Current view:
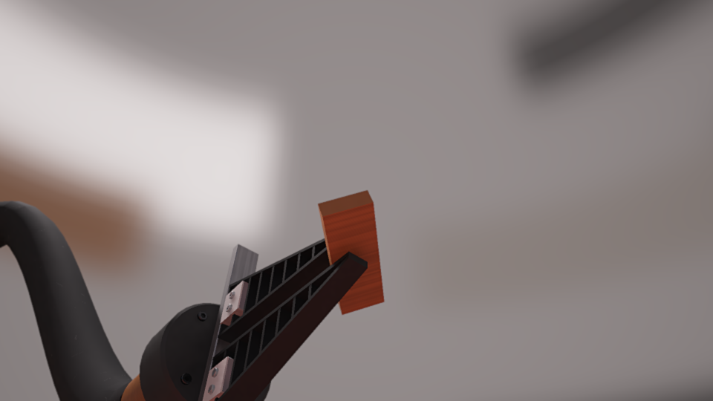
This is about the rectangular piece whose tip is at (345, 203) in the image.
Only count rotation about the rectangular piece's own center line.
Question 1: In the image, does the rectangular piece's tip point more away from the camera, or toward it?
toward

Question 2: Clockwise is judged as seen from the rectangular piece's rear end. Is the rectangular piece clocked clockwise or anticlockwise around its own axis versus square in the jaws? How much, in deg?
17° clockwise
